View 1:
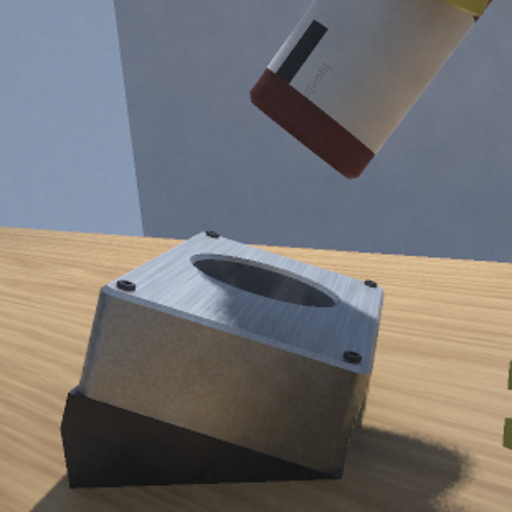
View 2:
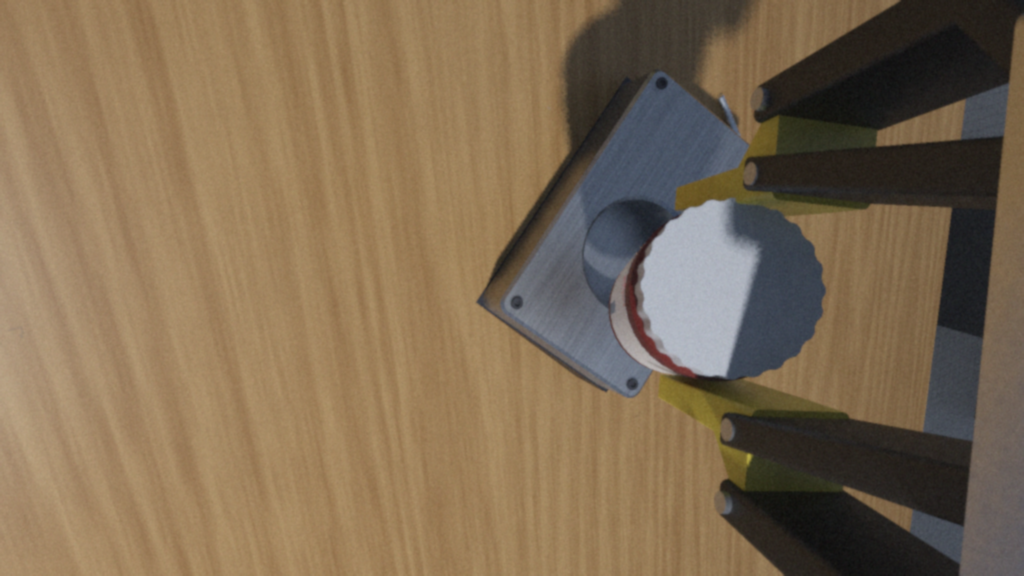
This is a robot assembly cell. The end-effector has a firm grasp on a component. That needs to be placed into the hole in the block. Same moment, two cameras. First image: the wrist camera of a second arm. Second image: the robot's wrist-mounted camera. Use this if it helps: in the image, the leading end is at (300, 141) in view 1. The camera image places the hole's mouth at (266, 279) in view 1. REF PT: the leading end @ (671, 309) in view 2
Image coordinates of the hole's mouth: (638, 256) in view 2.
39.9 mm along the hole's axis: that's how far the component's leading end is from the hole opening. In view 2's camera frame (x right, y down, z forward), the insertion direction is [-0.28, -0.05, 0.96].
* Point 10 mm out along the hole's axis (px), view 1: (275, 247)
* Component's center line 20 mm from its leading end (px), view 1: (340, 85)
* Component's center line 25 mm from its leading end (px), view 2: (684, 305)
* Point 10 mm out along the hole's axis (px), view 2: (650, 257)
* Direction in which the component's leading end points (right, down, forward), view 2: [0.06, 0.09, 0.99]
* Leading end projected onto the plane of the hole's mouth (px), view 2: (619, 301)
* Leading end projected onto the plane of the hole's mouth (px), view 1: (265, 266)
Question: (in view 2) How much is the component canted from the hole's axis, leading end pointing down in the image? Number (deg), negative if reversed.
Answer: 6
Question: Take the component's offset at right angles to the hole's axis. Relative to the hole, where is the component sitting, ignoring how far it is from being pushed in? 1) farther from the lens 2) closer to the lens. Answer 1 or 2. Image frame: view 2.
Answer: 2
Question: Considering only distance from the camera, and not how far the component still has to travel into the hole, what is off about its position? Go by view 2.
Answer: It is too close to the camera
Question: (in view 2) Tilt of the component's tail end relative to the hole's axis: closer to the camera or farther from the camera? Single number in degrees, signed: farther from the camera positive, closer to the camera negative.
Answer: -20
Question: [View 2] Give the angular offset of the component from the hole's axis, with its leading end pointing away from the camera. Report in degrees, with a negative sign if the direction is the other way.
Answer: 20
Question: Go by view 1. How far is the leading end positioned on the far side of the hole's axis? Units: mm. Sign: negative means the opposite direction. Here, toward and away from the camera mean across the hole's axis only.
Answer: 19
